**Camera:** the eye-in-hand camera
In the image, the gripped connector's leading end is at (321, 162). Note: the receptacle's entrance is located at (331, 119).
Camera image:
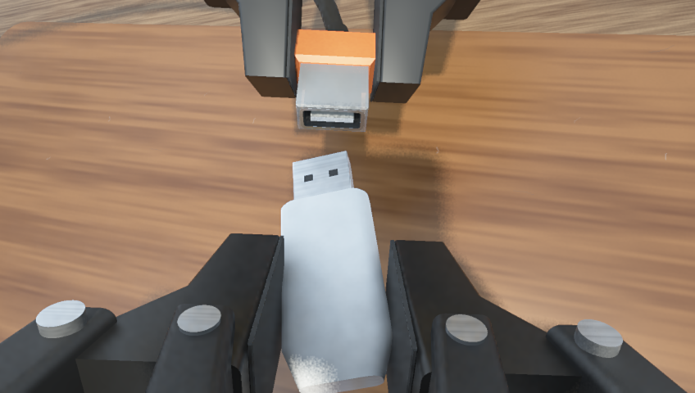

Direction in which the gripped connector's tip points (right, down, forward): [-0.10, -0.77, 0.63]
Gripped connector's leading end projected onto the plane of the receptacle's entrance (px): (324, 131)

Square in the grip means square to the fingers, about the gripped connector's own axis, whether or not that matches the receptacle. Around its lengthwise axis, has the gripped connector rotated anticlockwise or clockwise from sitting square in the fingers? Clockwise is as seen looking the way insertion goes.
Anticlockwise

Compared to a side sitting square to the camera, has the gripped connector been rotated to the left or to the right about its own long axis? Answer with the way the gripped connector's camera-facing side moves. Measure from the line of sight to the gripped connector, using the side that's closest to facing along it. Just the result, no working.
Left

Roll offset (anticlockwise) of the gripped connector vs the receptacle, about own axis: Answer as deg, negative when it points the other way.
13

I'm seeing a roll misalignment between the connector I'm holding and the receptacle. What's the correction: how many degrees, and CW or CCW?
13° CW

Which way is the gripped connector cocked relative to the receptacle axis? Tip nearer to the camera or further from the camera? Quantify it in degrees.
9 deg further

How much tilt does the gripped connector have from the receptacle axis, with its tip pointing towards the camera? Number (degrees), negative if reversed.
-9

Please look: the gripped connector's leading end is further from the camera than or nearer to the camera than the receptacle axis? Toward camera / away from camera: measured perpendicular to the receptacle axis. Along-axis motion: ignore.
Further

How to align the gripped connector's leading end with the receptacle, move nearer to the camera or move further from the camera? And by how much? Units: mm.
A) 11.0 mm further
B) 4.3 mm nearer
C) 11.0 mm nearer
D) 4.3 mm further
B

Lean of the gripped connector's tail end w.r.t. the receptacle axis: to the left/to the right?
Right

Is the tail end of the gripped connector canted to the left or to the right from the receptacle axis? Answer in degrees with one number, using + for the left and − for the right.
-7

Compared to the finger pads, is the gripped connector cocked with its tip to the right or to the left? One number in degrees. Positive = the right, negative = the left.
-7

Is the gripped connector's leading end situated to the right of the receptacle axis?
No

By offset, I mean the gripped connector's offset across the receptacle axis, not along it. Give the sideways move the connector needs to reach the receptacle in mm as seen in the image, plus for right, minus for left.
+1.6 mm
